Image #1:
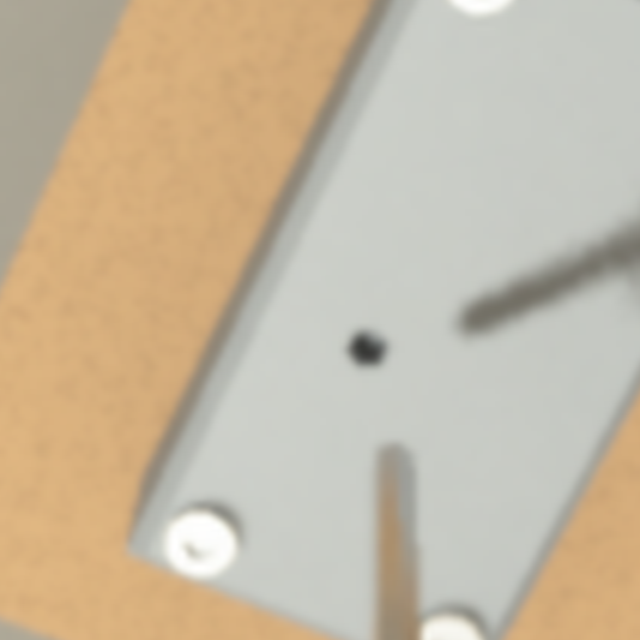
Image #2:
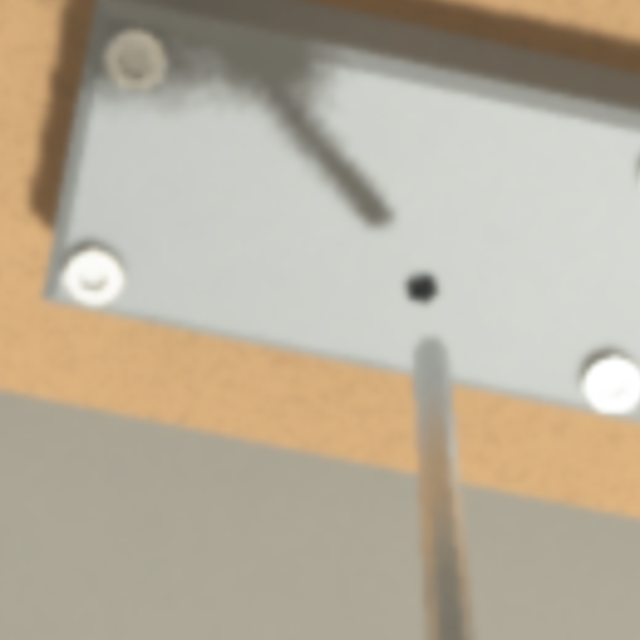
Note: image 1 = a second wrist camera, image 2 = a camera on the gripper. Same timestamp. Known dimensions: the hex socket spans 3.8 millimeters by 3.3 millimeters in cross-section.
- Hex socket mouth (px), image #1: [367, 348]
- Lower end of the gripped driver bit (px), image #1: [393, 459]
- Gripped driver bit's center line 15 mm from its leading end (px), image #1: [394, 545]
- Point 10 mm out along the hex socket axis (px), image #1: [368, 392]
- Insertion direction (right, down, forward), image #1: [0.00, -0.30, 0.95]
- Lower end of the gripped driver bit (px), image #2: [430, 351]
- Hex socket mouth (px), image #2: [421, 287]
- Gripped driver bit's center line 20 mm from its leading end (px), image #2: [437, 447]
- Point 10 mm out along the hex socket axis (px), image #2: [422, 324]
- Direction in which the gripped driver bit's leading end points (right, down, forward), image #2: [-0.02, -0.30, 0.95]
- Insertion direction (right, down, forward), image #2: [-0.01, -0.30, 0.95]
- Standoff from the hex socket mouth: 21.4 mm
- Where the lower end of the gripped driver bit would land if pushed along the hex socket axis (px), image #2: [427, 269]
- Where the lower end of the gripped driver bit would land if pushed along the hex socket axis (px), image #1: [390, 360]
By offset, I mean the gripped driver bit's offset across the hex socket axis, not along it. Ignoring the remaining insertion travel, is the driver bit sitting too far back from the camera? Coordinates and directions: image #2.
No.
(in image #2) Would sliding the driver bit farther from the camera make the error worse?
No
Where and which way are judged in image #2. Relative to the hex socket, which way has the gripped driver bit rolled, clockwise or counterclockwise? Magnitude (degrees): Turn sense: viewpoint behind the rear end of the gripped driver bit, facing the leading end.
Unclear from this view: probably between 19 degrees clockwise and 17 degrees counterclockwise. A closer look or another angle would help.
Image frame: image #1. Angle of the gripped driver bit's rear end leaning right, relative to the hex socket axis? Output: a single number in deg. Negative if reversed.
0
